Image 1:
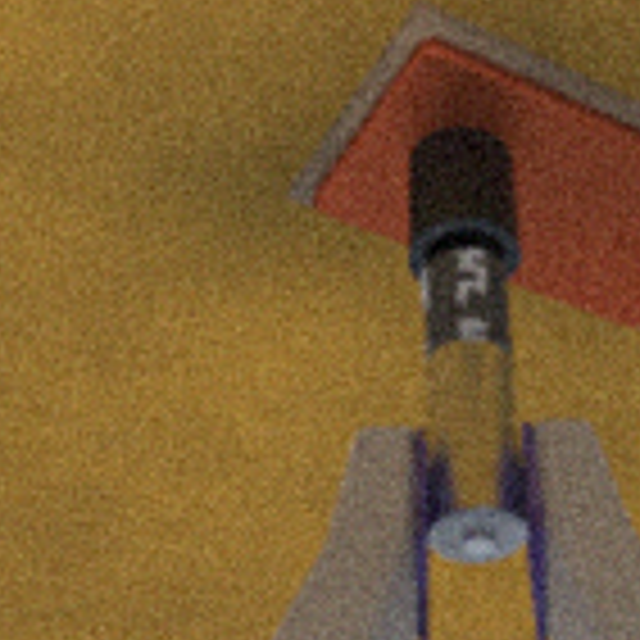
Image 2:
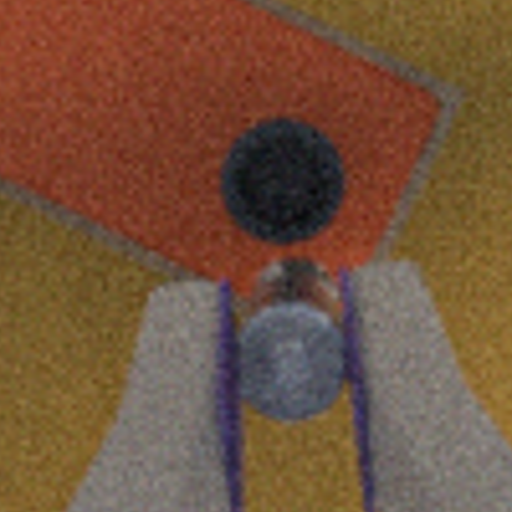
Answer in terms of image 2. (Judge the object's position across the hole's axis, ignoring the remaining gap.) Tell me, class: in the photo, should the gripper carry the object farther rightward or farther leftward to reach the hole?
It should carry it farther leftward.
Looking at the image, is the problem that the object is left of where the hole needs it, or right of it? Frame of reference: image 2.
It's right of it.
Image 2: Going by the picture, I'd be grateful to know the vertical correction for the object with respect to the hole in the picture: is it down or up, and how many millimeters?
Up, 18.8 mm
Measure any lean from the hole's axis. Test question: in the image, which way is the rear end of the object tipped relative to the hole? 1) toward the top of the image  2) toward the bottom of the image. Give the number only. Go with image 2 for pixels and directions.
2
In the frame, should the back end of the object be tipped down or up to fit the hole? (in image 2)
up
